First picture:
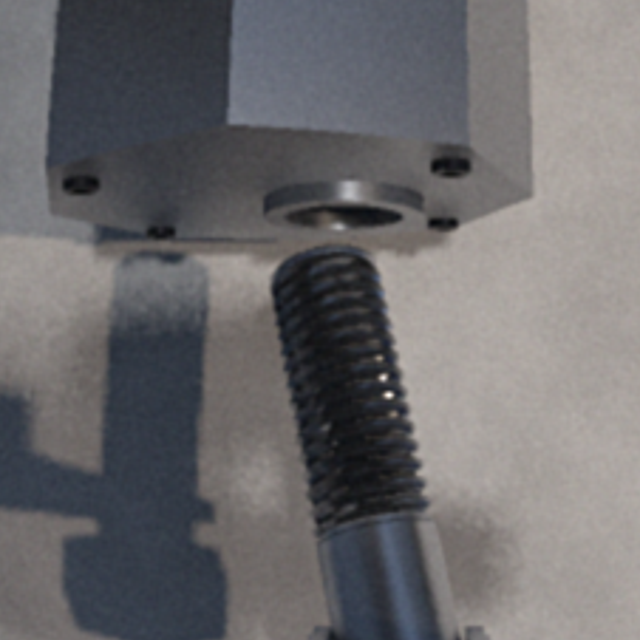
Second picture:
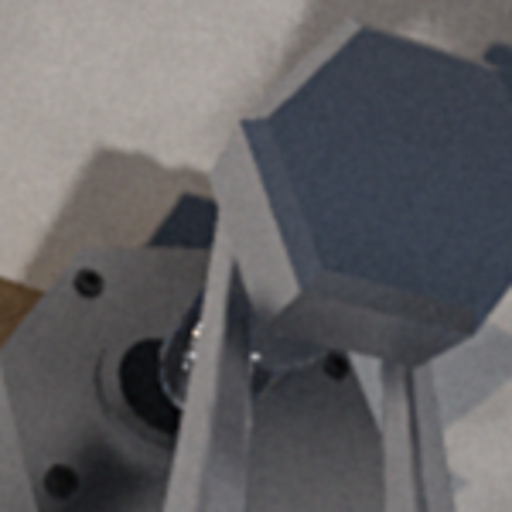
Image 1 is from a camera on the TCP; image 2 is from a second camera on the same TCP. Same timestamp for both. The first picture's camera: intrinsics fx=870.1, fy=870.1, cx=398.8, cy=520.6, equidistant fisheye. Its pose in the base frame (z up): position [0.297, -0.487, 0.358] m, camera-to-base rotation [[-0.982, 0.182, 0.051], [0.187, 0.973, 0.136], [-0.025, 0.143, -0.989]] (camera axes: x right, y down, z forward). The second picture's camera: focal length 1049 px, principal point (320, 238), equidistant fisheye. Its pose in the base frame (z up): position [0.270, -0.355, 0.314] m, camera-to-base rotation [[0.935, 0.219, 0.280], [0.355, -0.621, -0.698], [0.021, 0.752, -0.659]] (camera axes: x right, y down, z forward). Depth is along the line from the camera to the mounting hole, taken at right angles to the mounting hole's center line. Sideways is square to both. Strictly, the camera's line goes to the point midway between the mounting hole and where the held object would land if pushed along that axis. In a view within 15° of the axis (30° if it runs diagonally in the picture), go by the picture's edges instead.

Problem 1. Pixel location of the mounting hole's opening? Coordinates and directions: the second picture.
(170, 385)
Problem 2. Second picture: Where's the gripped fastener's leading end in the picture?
(210, 368)
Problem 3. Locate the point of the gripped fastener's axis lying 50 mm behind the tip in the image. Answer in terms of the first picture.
(378, 545)
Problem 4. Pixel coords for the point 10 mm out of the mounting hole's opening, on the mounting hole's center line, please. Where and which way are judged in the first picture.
(343, 272)
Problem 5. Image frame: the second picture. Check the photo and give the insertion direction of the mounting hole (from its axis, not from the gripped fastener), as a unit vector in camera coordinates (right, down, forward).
[-0.52, 0.57, 0.63]
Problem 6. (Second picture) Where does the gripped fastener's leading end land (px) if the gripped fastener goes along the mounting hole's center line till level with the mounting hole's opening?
(186, 393)
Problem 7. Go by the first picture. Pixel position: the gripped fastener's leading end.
(323, 272)
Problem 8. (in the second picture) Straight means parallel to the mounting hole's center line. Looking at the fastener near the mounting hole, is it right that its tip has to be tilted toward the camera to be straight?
Yes
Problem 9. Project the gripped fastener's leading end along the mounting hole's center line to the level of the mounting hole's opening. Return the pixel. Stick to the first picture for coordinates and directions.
(323, 217)
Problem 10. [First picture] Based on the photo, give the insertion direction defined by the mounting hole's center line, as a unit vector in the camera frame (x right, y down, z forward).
[0.00, -0.99, -0.14]
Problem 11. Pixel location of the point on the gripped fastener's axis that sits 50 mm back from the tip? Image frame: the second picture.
(284, 294)
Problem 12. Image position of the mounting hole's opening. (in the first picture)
(343, 217)
